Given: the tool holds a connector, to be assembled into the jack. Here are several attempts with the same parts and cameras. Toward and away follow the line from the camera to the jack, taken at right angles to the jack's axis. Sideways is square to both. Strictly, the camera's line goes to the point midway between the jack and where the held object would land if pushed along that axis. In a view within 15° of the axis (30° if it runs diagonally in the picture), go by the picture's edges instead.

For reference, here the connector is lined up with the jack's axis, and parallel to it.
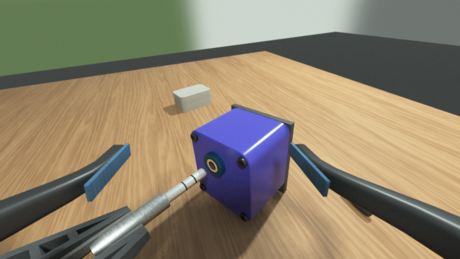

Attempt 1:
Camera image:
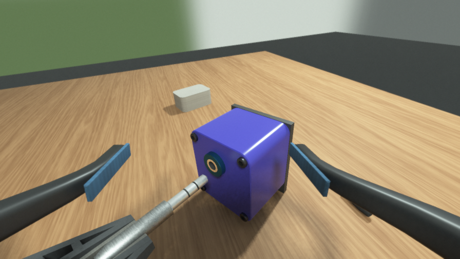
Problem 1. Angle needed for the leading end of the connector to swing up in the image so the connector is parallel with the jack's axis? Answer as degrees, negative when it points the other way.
-1
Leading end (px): (205, 177)
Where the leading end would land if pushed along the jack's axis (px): (214, 171)
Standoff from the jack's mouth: 8.1 mm

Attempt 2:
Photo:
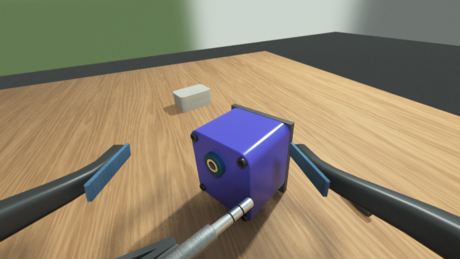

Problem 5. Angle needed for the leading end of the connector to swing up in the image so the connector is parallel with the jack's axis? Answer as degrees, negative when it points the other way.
5
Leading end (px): (250, 201)
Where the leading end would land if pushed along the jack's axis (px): (251, 200)
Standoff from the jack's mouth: 0.4 mm

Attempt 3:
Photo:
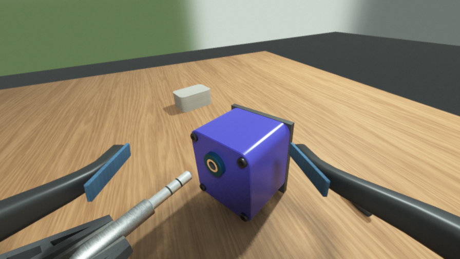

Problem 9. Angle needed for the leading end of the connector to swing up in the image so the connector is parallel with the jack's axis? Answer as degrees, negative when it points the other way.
-3
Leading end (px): (189, 174)
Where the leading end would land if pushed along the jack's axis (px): (209, 160)
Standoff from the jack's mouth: 16.9 mm
